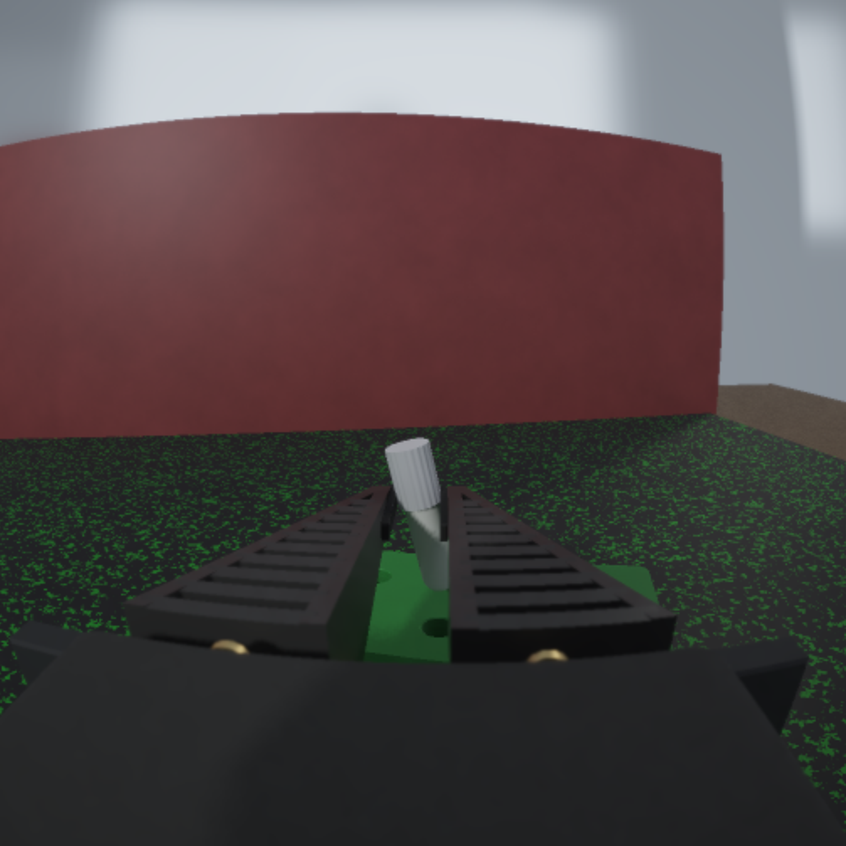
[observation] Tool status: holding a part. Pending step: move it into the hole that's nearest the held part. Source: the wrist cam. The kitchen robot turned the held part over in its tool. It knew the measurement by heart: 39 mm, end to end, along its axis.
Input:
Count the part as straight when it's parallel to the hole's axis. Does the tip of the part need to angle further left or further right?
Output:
Further left
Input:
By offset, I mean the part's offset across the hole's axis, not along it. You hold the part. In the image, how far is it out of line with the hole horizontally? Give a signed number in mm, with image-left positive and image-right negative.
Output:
-0.9 mm
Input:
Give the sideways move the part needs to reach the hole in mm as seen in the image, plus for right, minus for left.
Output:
-0.9 mm
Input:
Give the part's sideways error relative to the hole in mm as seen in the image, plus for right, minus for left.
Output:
+0.9 mm
